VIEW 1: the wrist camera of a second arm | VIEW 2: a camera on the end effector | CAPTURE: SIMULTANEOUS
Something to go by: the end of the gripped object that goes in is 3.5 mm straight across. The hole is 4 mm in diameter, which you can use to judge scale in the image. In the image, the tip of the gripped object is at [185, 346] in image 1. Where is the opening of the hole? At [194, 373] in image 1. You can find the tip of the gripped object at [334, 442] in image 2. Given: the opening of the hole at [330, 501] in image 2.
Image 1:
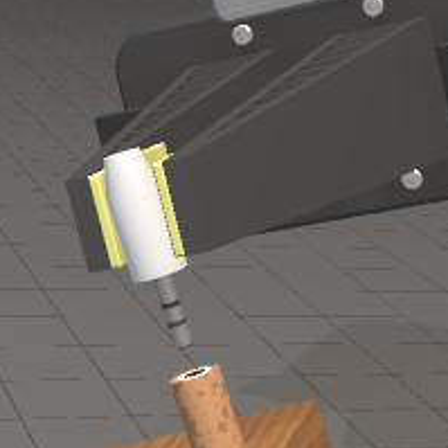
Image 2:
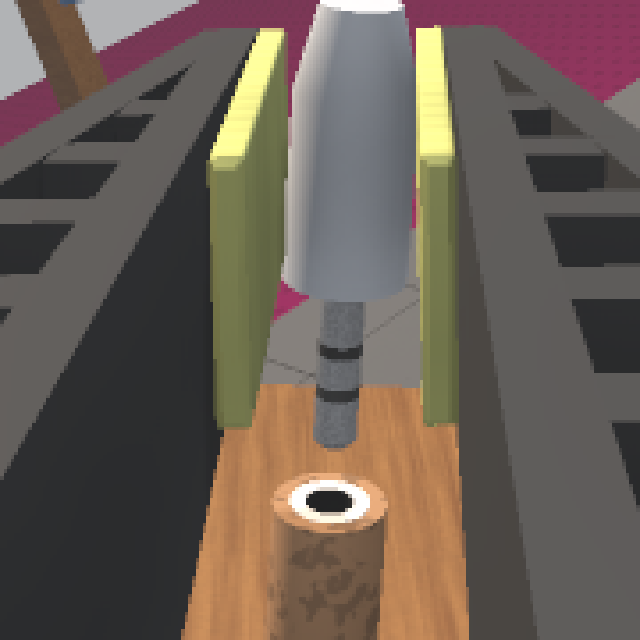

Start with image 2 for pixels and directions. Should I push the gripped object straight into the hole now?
Yes. It's lined up and straight, so push it straight in.
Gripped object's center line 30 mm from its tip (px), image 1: [132, 186]
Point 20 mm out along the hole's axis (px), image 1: [159, 268]
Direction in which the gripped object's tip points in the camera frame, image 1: [0.30, 0.94, 0.14]
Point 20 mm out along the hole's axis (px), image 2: [344, 266]
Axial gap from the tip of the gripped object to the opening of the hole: 5.1 mm
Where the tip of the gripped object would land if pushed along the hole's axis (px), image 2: [330, 502]
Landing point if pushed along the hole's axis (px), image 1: [194, 373]
